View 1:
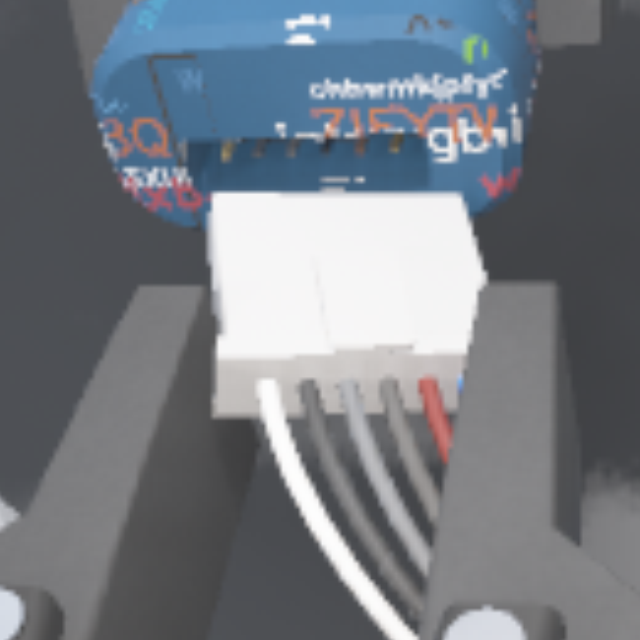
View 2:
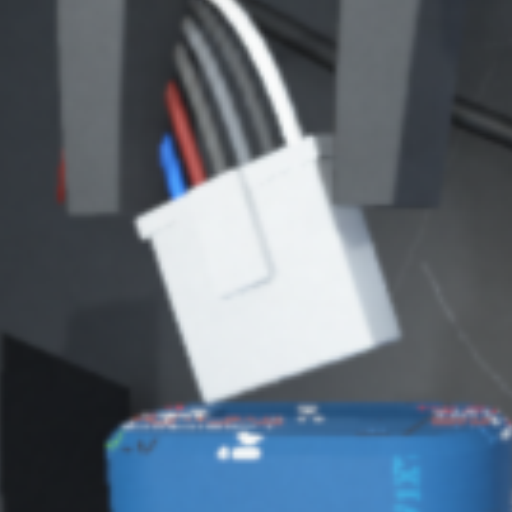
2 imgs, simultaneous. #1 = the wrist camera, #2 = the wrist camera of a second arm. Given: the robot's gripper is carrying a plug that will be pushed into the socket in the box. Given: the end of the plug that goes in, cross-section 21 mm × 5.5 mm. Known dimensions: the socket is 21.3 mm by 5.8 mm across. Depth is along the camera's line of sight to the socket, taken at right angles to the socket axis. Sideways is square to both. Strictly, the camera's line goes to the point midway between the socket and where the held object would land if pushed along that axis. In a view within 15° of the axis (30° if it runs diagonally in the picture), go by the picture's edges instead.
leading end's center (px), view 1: (335, 218)
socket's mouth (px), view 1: (304, 164)
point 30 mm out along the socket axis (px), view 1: (220, 435)
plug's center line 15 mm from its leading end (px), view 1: (358, 340)
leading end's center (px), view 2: (300, 372)
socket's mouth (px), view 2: (318, 412)
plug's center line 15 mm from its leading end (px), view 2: (252, 223)
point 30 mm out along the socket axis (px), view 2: (316, 86)
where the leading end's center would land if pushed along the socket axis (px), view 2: (301, 407)
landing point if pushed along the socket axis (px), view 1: (343, 191)
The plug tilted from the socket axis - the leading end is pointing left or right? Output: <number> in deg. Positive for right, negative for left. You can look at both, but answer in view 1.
-16.4
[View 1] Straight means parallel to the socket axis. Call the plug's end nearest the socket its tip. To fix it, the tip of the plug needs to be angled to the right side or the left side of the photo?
It needs to be angled to the right side.
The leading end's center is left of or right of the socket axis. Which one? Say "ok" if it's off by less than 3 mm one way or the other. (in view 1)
right
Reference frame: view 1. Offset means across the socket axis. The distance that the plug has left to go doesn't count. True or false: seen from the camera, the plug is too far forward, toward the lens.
False
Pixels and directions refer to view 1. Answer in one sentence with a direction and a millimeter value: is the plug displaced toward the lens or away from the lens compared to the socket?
It is displaced 1.7 mm away from the lens.
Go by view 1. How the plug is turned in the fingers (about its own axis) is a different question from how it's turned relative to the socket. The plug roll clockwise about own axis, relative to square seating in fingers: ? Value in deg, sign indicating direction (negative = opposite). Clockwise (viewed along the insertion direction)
17.0
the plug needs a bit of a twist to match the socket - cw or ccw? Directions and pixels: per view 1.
ccw
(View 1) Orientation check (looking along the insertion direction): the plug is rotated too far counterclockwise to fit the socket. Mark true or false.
False
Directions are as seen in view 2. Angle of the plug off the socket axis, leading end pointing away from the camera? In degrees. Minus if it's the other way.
-6.2
